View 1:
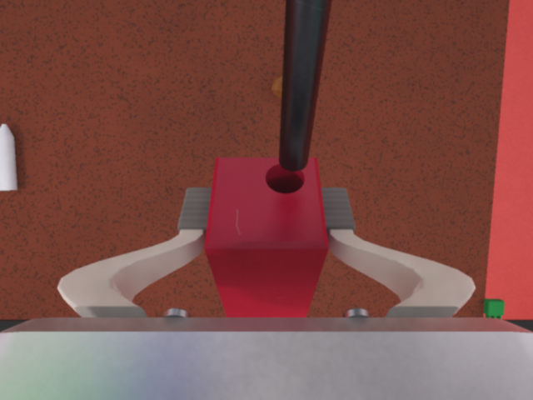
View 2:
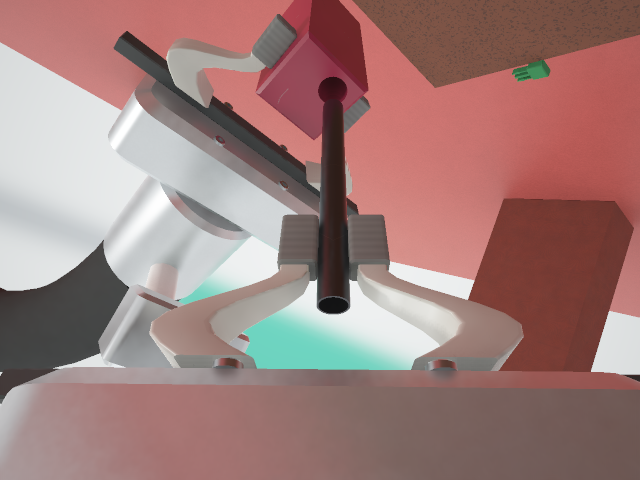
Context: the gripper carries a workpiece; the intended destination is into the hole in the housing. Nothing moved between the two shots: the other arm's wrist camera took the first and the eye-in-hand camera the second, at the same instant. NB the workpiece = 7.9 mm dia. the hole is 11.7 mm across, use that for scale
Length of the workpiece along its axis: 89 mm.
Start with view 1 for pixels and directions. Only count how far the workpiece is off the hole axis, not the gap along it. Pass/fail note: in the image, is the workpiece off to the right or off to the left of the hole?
Off to the right

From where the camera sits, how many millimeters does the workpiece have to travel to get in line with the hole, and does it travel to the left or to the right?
1.9 mm, to the left

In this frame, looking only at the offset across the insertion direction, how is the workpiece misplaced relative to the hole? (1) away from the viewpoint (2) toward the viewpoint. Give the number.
2

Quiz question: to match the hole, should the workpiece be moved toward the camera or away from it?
Away from it
